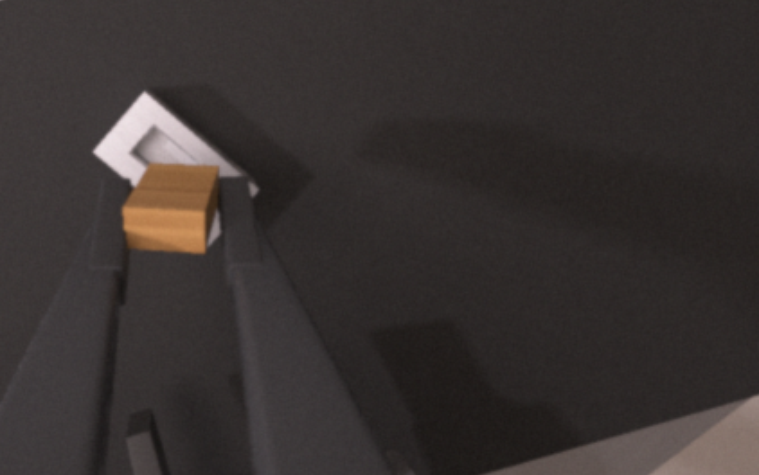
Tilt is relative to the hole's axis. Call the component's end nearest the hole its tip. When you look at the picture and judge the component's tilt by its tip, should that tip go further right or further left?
The tip should go further left.
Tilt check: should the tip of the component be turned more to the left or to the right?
left
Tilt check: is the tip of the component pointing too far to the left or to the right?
right
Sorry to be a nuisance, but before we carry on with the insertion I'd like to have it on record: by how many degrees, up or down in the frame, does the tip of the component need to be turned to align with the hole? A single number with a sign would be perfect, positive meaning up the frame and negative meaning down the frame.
-11°
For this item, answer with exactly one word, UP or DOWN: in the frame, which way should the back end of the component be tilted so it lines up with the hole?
UP
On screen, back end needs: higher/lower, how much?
Higher, 11°
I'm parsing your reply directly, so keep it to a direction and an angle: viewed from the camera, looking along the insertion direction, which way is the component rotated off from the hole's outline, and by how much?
counterclockwise 41°
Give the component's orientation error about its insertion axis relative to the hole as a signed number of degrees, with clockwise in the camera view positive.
-41°
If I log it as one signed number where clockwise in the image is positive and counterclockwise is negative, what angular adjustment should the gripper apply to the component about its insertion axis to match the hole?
41°
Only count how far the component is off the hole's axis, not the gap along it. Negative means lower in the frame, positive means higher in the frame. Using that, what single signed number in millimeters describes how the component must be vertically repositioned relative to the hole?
-1.3 mm
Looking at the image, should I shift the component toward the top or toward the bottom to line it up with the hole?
Shift it toward the bottom of the image.
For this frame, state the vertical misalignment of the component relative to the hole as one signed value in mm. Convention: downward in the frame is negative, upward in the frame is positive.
+1.3 mm
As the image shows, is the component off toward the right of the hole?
Yes
